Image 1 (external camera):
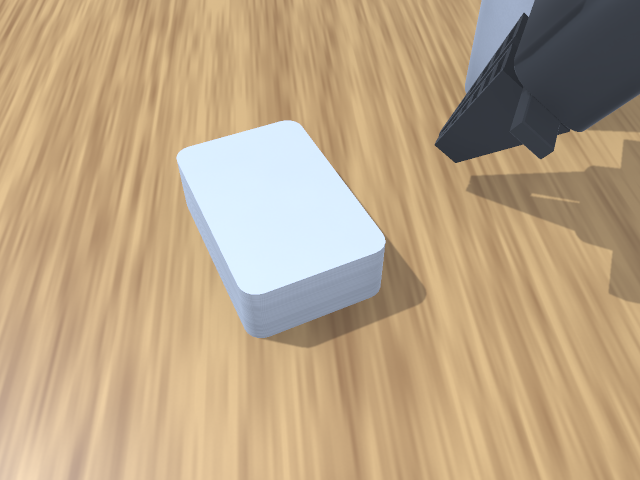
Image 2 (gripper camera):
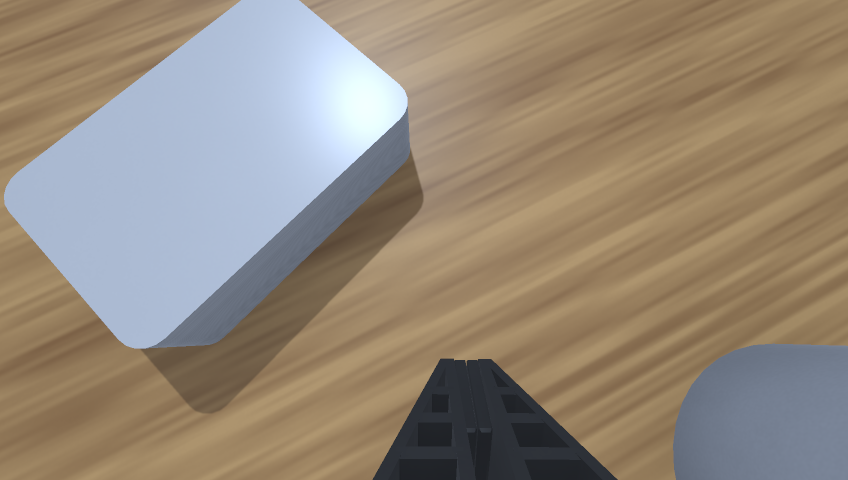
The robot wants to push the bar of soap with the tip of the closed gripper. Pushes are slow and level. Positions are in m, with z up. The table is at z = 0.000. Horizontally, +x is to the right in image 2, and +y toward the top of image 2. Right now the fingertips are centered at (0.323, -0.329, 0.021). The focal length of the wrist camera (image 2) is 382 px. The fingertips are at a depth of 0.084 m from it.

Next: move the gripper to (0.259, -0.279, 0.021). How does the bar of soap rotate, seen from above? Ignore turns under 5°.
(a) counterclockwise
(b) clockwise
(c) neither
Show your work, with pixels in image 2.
The push goes from (464, 381) to (204, 170).
In image 2, it goes mostly left.
The center of mass is at (237, 166). Projected to the push's height, it's at (223, 153).
The push's line passes below the center of mass.
Pushing left, below the center of mass, turns it clockwise.
Answer: b

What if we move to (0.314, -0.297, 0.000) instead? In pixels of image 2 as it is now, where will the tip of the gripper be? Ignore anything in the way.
(422, 257)
